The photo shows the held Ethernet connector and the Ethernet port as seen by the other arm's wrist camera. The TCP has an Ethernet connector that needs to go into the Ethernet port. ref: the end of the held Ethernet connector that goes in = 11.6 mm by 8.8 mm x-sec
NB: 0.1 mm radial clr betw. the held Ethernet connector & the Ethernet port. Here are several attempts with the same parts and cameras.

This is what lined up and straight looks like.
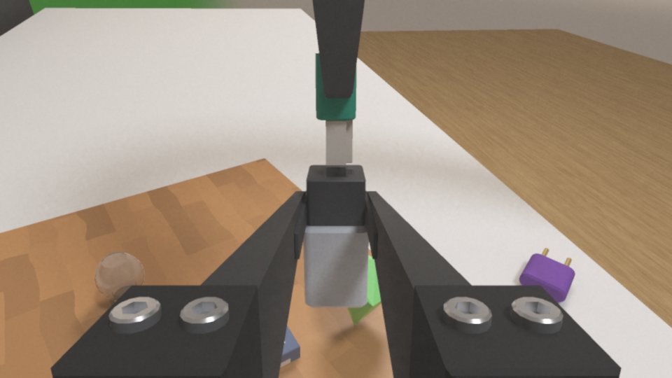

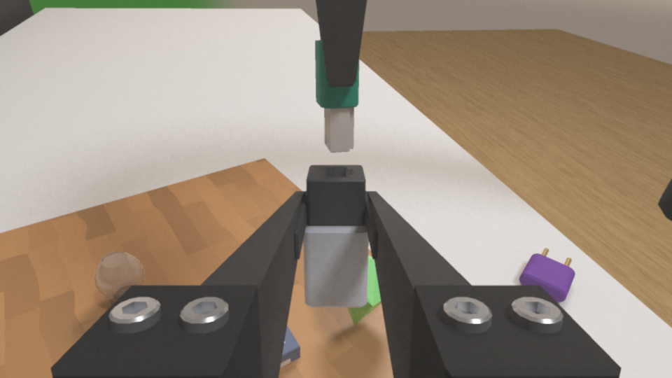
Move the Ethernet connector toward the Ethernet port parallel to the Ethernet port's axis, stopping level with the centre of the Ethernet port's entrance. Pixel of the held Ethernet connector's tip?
[336, 168]

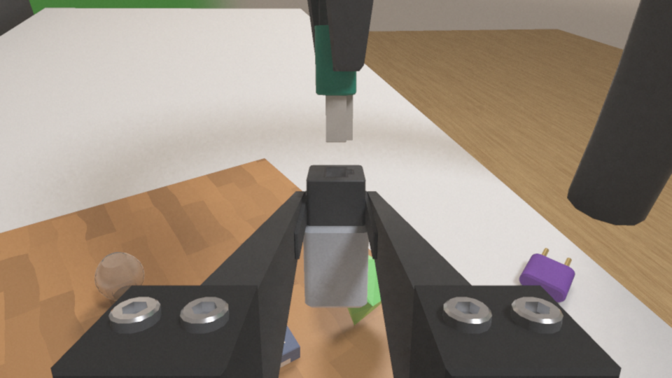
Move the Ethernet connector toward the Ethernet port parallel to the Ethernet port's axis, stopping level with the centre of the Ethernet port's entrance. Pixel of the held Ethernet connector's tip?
[336, 172]

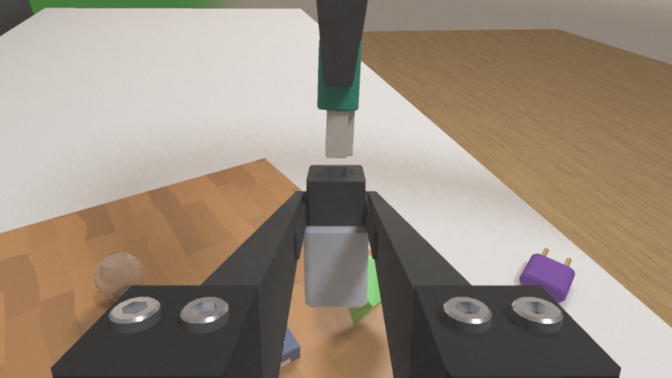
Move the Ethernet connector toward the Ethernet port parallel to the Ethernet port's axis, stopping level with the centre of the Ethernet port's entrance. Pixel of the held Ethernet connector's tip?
[335, 175]

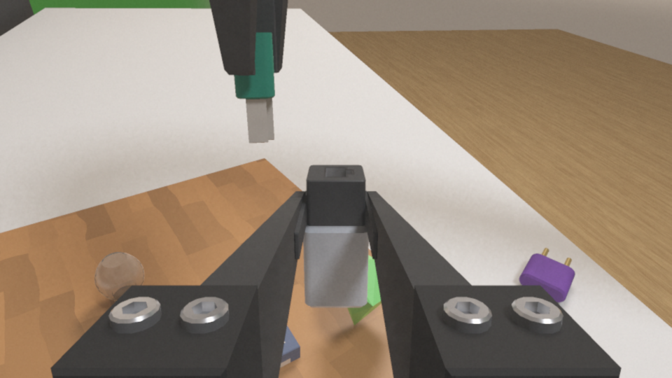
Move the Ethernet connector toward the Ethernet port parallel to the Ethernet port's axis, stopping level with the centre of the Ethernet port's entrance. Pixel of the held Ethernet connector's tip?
[260, 166]

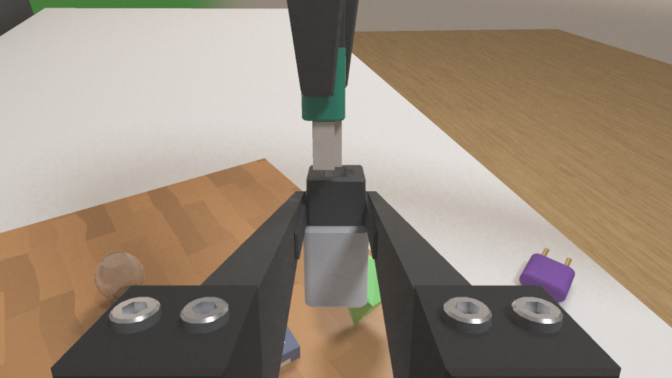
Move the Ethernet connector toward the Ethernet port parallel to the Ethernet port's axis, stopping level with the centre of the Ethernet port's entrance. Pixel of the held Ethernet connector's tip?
[324, 181]

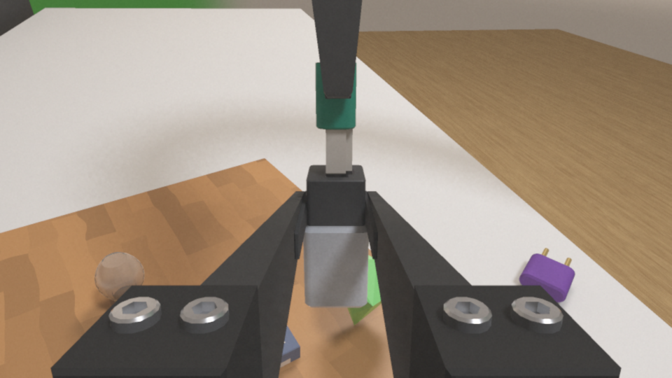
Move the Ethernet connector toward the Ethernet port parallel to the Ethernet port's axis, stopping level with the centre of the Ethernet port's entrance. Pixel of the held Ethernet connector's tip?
[335, 172]

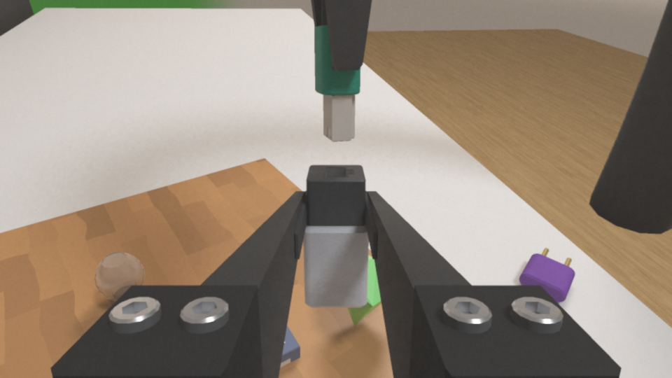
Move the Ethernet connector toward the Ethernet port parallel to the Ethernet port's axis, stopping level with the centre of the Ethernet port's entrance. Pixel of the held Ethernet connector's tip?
[337, 170]
